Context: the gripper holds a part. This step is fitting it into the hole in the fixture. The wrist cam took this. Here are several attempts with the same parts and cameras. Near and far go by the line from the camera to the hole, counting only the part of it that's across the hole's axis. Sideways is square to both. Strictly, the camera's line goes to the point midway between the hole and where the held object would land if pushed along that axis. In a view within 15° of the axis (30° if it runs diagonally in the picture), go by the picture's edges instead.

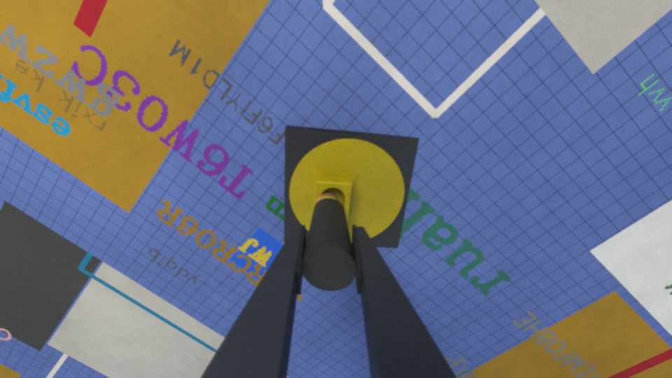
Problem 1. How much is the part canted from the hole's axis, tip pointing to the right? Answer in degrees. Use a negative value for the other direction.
0
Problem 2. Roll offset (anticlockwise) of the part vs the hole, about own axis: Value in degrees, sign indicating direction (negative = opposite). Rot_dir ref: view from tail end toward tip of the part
25
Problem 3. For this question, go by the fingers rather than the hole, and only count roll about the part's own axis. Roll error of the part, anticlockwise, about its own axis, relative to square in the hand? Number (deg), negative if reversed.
21
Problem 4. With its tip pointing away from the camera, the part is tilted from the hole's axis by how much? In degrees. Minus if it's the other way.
-3
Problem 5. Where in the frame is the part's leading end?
(329,205)
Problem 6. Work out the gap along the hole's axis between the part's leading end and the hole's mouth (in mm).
1.3 mm

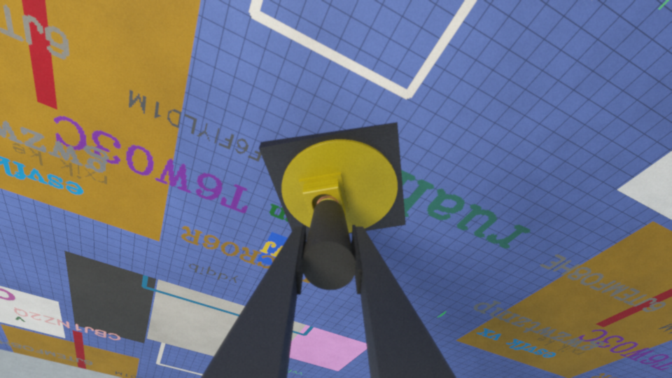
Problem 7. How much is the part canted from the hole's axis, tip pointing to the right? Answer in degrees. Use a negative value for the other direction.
0
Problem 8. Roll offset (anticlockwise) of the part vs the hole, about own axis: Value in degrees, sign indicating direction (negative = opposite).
3
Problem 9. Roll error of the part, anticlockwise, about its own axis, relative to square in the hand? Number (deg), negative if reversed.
15
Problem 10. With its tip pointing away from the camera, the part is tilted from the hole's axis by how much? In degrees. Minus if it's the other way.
13
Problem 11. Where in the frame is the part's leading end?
(329,208)
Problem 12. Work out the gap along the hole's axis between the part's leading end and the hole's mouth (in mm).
1.8 mm

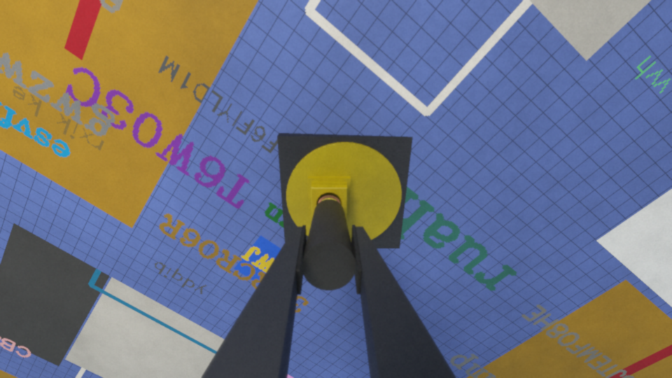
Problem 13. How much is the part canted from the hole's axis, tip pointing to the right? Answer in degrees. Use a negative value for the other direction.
0
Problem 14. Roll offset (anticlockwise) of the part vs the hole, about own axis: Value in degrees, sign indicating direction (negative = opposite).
0
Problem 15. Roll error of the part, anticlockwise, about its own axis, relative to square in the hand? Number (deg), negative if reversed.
0
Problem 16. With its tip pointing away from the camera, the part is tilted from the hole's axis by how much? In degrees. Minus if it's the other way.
0
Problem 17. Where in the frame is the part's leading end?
(329,208)
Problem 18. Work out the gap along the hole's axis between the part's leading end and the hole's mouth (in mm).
0.2 mm

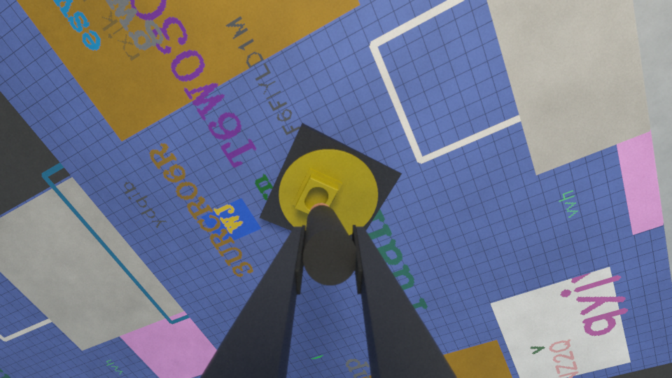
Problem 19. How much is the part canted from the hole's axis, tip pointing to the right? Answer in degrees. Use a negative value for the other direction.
-5
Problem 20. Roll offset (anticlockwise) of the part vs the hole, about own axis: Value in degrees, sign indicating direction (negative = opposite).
37
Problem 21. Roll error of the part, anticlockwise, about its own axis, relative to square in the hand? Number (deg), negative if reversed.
11
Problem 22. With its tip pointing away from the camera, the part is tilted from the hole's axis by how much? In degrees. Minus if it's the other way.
11
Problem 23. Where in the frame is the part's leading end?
(321,217)
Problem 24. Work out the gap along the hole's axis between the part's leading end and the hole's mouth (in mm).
26.1 mm

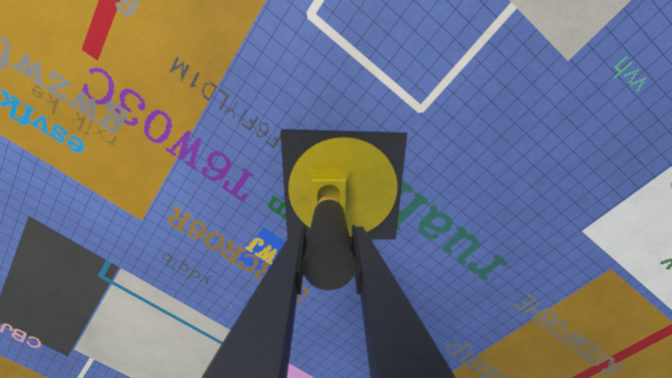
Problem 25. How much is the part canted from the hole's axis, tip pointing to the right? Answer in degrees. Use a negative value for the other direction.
0
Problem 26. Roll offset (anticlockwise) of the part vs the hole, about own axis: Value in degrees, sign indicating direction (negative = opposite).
0
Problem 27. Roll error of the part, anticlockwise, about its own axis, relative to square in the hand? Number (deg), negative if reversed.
0
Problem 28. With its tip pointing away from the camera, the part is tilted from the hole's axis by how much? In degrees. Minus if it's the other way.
0
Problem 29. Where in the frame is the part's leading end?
(329,208)
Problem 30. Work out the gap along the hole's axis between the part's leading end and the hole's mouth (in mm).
10.9 mm

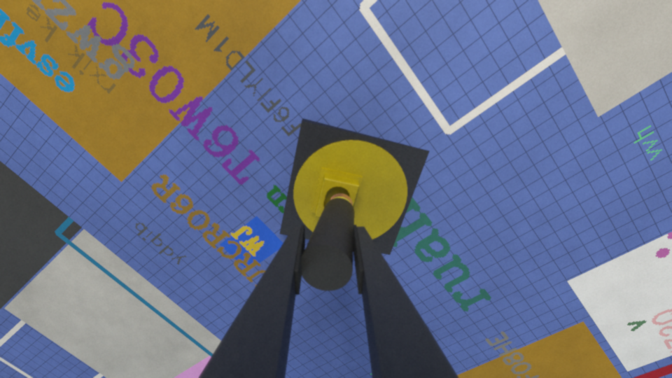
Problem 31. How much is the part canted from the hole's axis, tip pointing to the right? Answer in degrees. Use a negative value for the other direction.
9
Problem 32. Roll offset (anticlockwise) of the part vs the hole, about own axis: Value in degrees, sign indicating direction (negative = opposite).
3
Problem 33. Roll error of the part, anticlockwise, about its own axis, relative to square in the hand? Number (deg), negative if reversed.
-9
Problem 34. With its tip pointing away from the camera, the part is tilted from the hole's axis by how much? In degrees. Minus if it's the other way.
-3
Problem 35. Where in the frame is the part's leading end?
(340,206)
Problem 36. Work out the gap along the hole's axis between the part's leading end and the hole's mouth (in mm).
2.9 mm

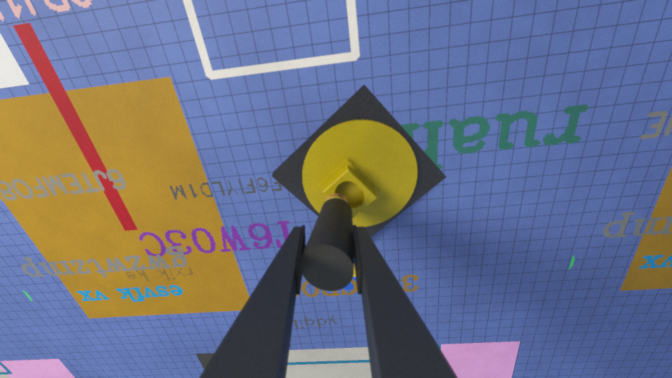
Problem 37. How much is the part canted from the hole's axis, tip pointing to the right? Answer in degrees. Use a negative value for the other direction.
7
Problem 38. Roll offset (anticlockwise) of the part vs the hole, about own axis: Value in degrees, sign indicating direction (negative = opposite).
-30
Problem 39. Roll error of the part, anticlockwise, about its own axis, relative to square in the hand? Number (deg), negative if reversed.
15
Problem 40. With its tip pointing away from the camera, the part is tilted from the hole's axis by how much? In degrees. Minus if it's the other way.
-3
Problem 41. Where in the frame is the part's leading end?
(338,206)
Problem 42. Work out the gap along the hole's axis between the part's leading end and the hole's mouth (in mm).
5.0 mm

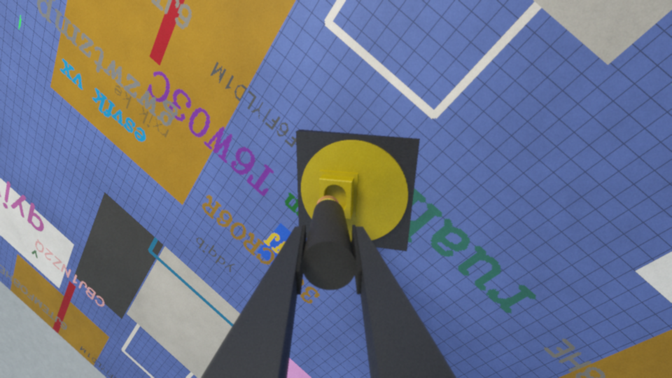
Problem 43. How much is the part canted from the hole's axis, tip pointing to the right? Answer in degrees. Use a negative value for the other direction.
-14
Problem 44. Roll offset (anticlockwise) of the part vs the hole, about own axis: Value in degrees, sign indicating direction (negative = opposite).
14
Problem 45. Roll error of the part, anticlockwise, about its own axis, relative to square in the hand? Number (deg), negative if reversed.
14
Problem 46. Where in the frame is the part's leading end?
(329,208)
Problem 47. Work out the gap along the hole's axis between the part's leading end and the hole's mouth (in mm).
13.4 mm
